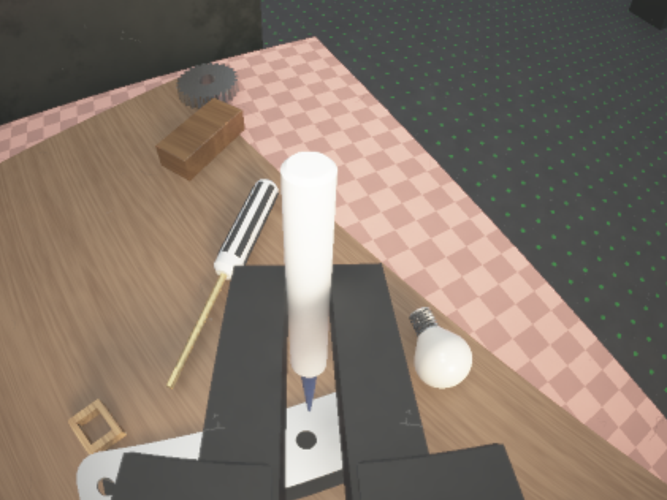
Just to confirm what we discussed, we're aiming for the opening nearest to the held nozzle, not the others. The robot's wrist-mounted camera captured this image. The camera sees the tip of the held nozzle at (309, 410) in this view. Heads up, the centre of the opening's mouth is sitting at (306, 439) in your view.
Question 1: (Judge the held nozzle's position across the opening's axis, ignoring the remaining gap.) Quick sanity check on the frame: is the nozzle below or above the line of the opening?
Above
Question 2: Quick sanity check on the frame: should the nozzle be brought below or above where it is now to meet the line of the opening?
Below
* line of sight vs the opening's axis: 11°
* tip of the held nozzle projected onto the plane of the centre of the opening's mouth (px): (310, 421)
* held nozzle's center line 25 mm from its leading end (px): (308, 378)
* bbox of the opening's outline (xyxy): [295, 430, 316, 449]
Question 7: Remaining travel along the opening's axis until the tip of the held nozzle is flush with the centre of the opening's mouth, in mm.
Can't tell exactly when looking along the axis: about 13 to 33 mm. A look from the side would settle it.
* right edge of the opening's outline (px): (316, 440)
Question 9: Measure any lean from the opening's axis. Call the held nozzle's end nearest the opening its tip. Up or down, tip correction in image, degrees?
Up 9°
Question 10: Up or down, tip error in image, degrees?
Down 9°
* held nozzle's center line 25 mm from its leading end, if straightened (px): (308, 390)
